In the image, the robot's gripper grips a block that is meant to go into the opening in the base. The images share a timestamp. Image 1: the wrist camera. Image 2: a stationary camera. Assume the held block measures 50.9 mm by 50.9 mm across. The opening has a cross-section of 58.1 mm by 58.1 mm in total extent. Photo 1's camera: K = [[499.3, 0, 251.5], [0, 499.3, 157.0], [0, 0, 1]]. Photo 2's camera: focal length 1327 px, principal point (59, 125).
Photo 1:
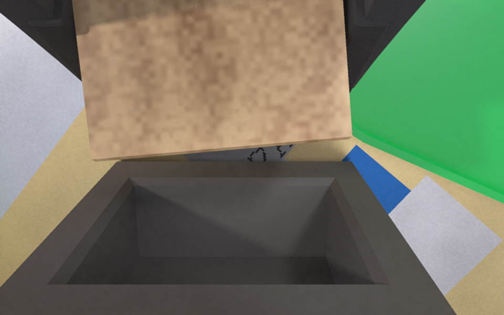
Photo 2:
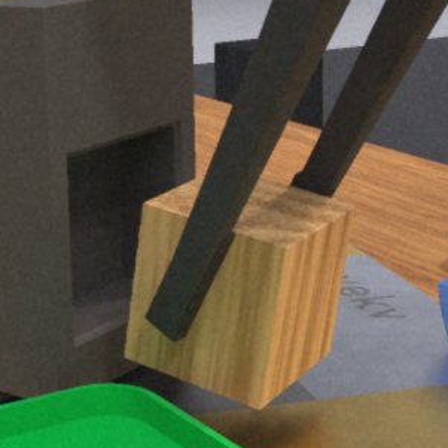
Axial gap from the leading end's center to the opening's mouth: 17 mm
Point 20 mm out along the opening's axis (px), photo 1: (226, 136)
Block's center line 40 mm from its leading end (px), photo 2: (288, 297)
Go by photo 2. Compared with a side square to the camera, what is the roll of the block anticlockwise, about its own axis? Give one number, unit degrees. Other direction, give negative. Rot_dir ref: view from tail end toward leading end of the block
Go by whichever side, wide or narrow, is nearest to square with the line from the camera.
24
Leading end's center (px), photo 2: (173, 258)
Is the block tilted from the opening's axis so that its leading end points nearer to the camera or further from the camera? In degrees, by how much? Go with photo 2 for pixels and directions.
Nearer, 8 degrees
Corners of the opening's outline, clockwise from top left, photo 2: (70, 158), (178, 125), (182, 290), (78, 340)
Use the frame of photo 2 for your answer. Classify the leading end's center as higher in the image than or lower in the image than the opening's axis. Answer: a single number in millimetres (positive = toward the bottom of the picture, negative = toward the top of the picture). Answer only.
7
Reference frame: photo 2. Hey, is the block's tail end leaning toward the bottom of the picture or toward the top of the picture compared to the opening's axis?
Down
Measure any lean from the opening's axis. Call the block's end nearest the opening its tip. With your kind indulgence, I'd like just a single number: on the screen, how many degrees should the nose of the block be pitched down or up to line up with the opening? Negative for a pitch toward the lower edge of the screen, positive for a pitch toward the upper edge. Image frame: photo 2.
-8°
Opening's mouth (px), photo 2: (130, 228)
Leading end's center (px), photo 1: (228, 141)
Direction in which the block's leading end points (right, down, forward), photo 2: [-0.82, -0.24, 0.51]
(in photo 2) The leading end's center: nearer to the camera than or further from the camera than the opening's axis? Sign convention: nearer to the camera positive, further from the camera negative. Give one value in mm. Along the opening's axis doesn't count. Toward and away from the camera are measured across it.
-2
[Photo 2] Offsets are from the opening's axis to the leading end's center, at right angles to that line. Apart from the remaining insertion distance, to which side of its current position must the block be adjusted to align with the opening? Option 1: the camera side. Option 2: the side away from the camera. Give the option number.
1
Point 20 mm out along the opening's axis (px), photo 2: (181, 237)
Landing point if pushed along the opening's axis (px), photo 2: (130, 250)
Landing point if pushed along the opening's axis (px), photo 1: (229, 206)
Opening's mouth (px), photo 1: (227, 217)
